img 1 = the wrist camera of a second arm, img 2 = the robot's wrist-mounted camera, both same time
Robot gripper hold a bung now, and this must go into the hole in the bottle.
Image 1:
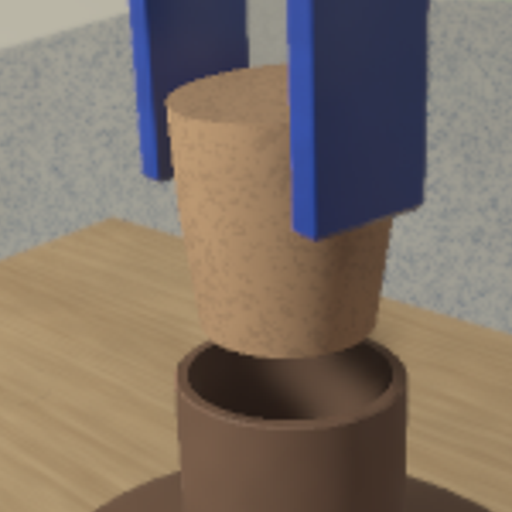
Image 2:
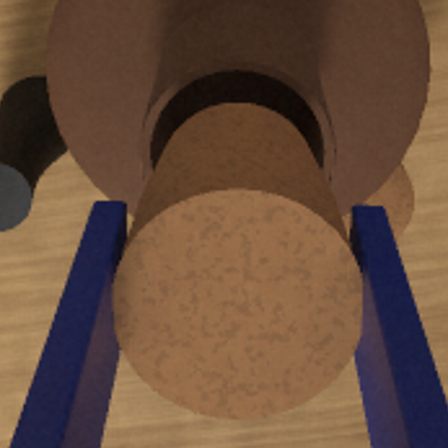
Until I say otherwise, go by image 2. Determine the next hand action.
It's lined up and straight, so push it straight in.
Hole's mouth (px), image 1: x=287, y=371
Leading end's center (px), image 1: x=286, y=319
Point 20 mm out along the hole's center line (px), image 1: x=283, y=248
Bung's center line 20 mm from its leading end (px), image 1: x=283, y=192
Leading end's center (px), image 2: x=237, y=175
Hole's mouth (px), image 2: x=237, y=152
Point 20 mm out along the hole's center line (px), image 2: x=236, y=211
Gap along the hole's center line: 8.6 mm
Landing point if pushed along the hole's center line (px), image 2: x=237, y=152
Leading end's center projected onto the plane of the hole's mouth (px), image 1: x=287, y=371
